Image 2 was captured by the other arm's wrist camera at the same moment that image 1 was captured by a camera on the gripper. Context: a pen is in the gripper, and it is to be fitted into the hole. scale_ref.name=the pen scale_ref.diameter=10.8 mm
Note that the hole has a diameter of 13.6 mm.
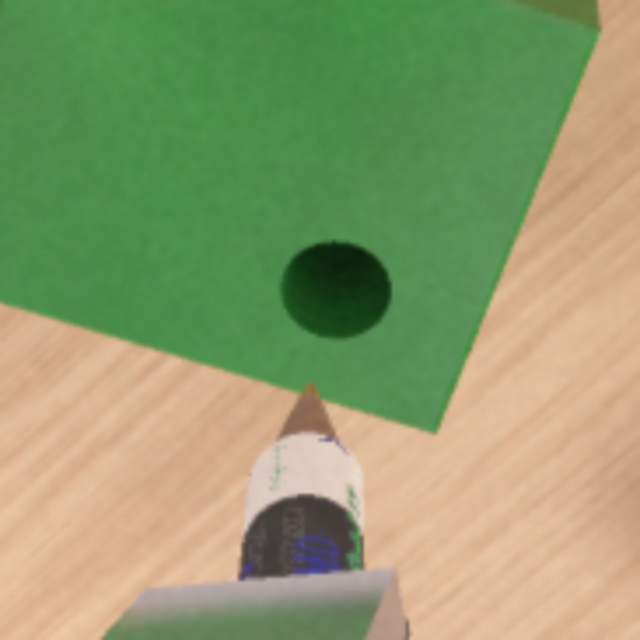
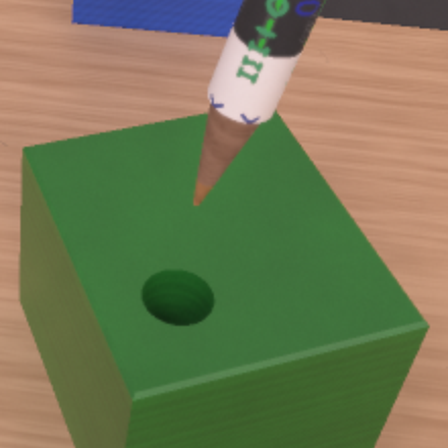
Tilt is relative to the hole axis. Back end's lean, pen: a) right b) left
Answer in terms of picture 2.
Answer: a
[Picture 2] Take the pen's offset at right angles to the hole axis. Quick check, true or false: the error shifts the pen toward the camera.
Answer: False
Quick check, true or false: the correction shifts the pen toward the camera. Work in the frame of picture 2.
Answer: True
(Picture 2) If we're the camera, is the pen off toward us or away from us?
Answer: away from us
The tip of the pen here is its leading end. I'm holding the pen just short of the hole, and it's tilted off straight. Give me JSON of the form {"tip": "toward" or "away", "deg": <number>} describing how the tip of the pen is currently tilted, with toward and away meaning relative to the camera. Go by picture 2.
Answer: {"tip": "toward", "deg": 2.4}
